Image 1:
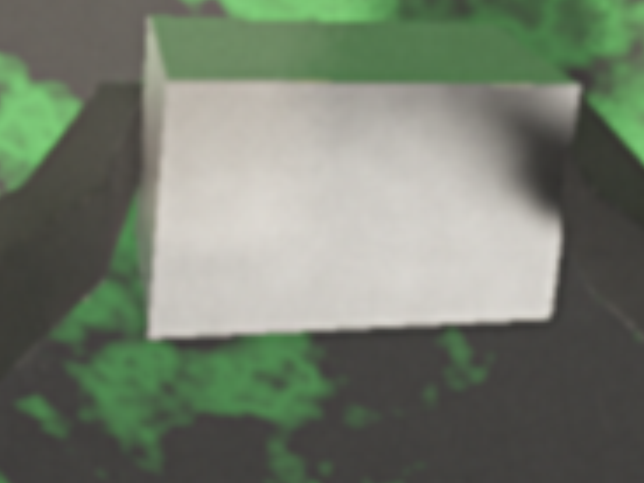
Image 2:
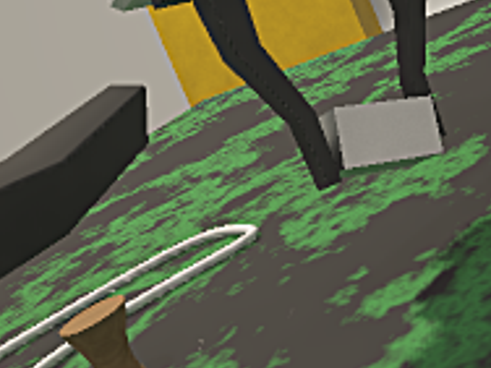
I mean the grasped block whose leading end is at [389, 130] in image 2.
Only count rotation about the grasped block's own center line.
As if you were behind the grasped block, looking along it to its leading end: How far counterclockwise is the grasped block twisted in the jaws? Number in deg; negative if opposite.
12.6
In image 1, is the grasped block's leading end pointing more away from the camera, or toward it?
Away
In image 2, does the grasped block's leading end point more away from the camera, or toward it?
Toward
